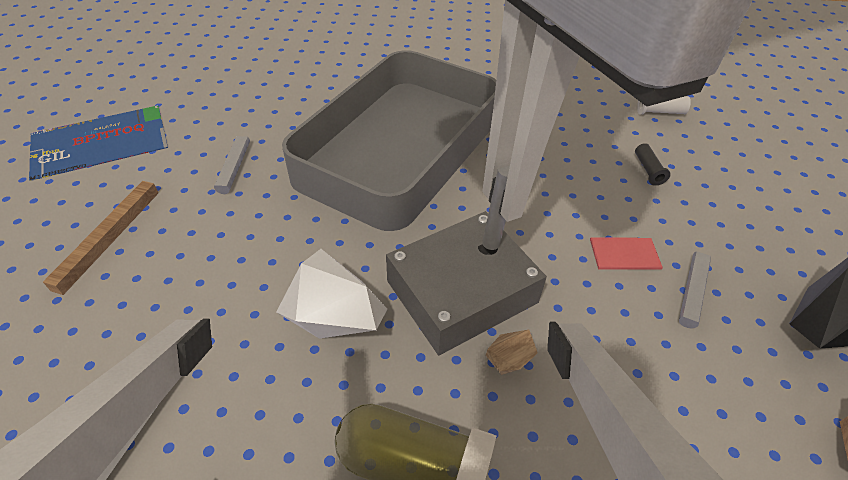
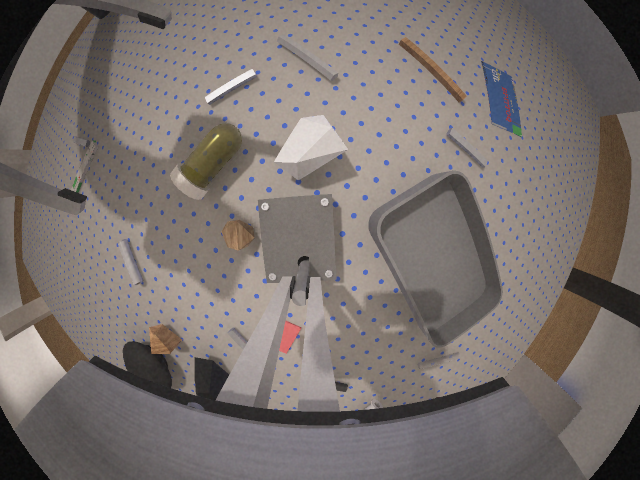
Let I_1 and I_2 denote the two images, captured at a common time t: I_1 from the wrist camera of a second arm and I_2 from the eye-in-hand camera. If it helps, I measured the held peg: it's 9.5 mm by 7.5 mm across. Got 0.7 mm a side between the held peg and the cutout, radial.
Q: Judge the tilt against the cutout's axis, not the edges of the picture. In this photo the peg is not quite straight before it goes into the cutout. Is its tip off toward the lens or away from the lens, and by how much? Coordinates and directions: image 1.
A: Toward the lens, 2.1°
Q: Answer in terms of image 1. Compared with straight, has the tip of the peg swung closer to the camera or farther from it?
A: closer
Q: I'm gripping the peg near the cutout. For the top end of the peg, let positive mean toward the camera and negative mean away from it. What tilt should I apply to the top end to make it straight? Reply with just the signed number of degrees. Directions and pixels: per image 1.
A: 2.1
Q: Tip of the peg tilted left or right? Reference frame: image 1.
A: Left
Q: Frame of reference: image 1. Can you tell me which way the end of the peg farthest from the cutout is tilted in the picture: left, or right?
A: Right
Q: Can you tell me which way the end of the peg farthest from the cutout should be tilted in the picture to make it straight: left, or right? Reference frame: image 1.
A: Left
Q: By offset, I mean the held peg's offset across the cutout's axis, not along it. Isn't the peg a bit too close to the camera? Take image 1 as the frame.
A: No
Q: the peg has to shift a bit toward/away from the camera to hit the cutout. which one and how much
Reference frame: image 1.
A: toward, 2 mm
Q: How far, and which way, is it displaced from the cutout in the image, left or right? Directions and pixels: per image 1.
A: 1 mm right
